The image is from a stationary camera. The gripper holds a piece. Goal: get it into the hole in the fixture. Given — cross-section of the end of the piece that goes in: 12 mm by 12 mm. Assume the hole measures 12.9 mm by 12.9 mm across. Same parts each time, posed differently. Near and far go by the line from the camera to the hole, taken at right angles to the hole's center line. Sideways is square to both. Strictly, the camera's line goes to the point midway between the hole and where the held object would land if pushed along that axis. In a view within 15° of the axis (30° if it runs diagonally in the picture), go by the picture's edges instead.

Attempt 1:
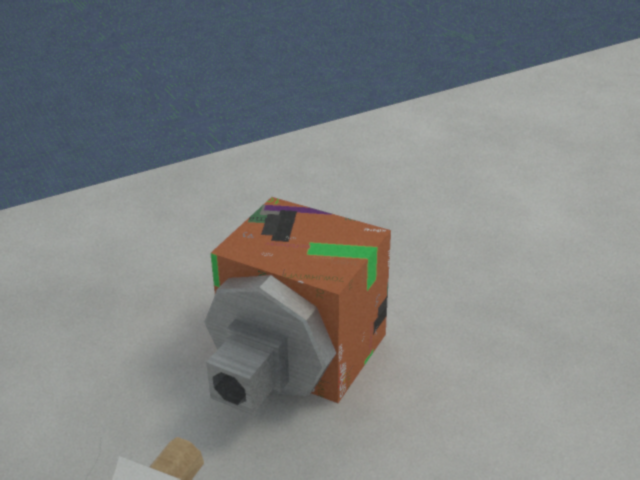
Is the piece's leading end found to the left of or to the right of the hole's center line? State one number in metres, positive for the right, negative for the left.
0.0028

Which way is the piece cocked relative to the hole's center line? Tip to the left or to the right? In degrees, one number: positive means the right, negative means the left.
-2

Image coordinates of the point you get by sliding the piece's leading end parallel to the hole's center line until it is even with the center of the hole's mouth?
(230, 400)

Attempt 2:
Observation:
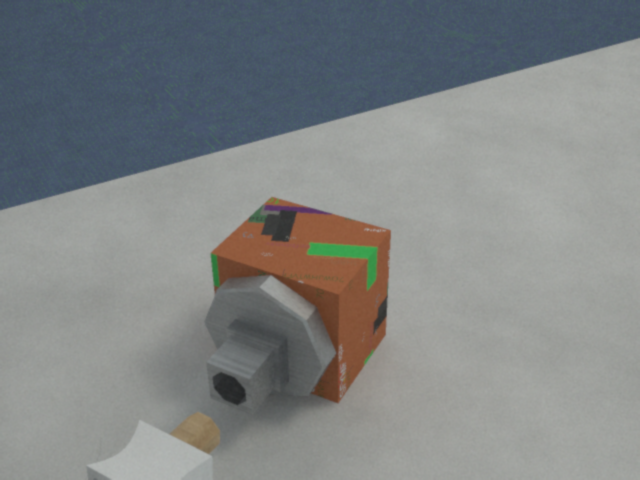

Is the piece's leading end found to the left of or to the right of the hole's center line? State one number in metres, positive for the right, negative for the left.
0.0024

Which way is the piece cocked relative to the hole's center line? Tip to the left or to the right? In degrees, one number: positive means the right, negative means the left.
5

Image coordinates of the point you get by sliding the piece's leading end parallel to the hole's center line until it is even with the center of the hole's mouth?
(236, 391)
